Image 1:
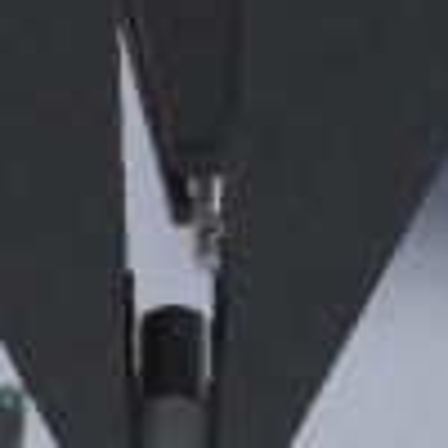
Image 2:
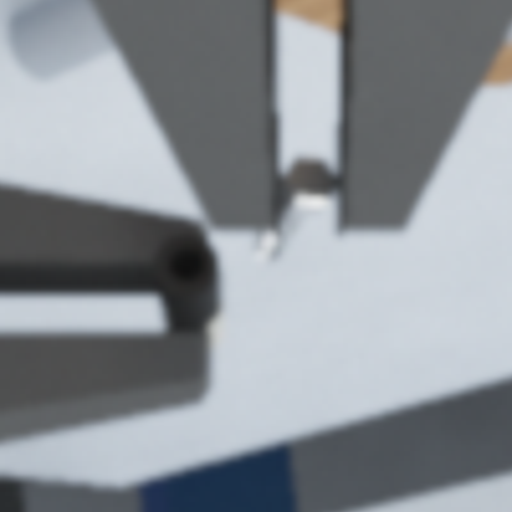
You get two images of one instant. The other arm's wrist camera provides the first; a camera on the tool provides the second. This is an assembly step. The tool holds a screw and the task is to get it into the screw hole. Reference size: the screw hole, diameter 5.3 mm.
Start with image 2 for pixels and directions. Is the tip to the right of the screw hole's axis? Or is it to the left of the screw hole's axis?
right
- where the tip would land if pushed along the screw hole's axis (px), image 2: (267, 299)
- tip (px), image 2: (267, 249)
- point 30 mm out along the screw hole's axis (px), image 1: (173, 160)
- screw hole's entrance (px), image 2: (187, 264)
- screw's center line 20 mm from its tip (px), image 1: (207, 184)
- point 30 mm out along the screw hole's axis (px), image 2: (175, 177)
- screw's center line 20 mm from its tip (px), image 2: (304, 189)
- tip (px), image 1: (208, 264)
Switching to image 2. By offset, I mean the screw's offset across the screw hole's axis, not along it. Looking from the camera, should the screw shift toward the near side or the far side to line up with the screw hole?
Far side
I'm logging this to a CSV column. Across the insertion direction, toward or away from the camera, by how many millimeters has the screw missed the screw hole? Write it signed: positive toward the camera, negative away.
6
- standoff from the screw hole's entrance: 19 mm
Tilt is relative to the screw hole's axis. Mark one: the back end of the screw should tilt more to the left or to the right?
left
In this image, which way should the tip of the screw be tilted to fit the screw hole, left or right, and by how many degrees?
Right, 13.5 degrees
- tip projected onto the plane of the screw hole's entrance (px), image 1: (209, 366)
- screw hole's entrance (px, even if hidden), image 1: (173, 323)
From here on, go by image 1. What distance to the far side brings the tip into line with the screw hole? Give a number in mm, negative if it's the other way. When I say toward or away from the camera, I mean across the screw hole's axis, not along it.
-11
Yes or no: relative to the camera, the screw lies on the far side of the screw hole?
Yes
